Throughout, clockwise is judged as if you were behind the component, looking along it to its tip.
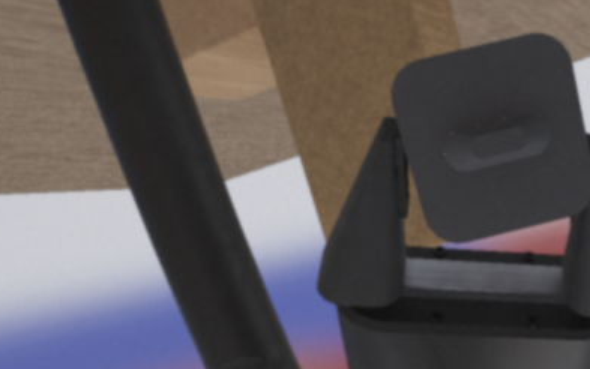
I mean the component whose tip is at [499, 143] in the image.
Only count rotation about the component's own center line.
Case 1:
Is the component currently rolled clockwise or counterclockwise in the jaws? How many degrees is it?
17.2° clockwise
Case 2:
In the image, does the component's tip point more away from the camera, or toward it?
toward
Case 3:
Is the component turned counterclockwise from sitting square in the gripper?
no
